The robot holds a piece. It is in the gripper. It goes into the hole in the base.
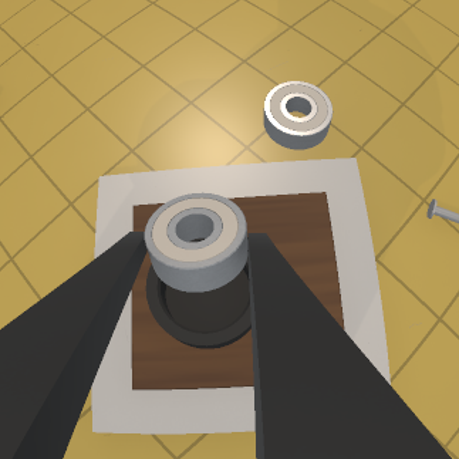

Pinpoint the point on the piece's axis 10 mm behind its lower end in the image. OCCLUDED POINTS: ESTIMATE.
[195, 230]
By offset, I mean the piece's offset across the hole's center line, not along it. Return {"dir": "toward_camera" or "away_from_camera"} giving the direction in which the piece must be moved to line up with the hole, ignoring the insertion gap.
{"dir": "toward_camera"}
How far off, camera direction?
7.5 mm too far from the camera.
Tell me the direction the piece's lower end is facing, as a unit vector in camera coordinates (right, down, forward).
[0.12, 0.67, 0.73]
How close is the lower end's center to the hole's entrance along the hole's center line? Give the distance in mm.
Can't tell exactly from nearly end-on: about 9 to 25 mm. A look from the side would help.
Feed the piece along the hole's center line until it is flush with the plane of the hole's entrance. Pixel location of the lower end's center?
[203, 263]
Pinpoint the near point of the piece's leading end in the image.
[214, 289]
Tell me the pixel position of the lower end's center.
[199, 252]
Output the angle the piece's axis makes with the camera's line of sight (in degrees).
40.1 deg
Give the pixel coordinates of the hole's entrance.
[205, 285]
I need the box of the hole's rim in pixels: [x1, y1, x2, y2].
[160, 242, 250, 330]
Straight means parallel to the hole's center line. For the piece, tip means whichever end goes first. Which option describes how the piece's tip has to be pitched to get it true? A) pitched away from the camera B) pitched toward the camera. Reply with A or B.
A
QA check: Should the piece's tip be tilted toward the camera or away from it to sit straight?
The tip should be tilted 21.0° away from the camera.
